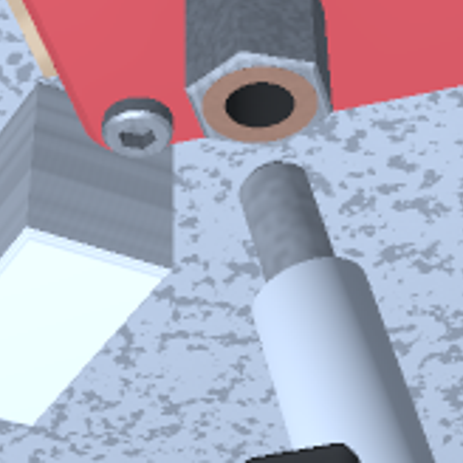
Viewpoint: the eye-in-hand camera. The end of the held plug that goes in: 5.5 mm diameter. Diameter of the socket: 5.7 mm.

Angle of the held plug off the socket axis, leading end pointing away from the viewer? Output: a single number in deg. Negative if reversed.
1
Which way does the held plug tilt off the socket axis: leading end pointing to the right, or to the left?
left
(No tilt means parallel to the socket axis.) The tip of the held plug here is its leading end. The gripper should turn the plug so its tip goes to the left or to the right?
So the tip goes to the right.
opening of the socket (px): (259, 104)
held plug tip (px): (270, 178)
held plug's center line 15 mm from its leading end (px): (325, 343)
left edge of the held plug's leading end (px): (246, 184)
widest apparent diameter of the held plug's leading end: 49 px
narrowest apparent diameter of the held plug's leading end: 30 px
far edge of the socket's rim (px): (261, 127)
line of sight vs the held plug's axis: 53°
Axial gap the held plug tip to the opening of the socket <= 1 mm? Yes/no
no
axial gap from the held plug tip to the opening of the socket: 8 mm
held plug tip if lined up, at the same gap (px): (263, 182)
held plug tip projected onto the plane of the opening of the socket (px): (266, 100)
